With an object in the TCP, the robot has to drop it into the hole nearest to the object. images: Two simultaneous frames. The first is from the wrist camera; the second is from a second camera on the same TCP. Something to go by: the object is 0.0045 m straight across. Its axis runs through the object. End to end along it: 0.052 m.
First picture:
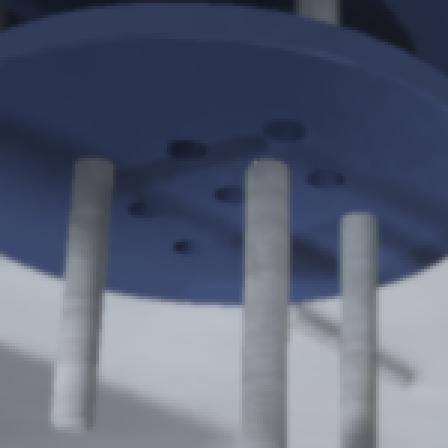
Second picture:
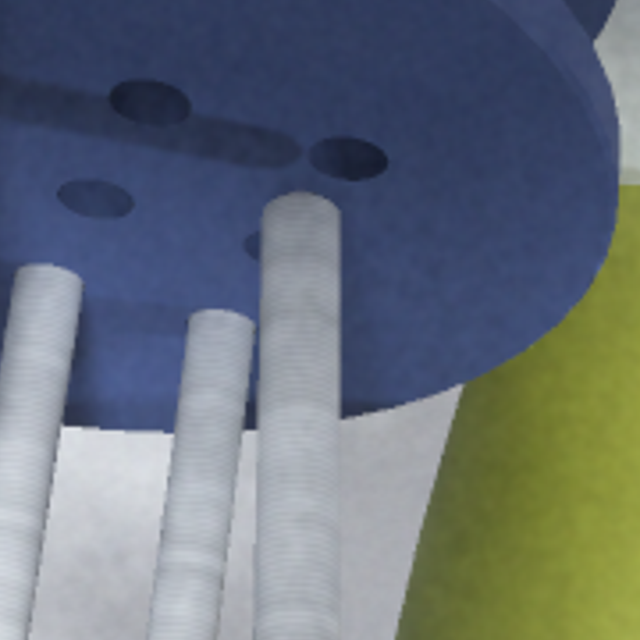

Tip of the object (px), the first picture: (267, 166)
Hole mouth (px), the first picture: (284, 131)
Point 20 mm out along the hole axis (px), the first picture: (279, 301)
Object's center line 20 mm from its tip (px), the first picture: (265, 329)
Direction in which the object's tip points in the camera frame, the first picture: [0.00, -0.90, 0.44]
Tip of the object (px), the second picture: (301, 206)
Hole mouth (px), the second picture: (347, 159)
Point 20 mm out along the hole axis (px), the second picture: (314, 471)
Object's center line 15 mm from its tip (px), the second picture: (298, 434)
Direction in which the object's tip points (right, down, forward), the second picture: [0.00, -0.90, 0.44]
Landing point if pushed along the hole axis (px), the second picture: (307, 155)
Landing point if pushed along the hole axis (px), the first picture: (268, 138)
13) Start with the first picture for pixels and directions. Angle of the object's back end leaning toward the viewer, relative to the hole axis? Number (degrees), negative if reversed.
+6
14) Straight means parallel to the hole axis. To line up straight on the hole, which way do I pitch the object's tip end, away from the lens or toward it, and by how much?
Toward the lens, 6°
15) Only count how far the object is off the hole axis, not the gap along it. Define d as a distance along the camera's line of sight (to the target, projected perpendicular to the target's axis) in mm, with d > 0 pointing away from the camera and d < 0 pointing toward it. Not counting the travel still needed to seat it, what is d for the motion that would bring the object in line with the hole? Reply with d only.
-2
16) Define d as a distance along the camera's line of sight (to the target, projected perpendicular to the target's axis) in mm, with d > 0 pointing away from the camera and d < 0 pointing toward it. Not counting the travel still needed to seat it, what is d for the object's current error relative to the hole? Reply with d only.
2
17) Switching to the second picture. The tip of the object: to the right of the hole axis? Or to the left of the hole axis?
Left
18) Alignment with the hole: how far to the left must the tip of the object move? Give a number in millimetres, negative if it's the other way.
-2
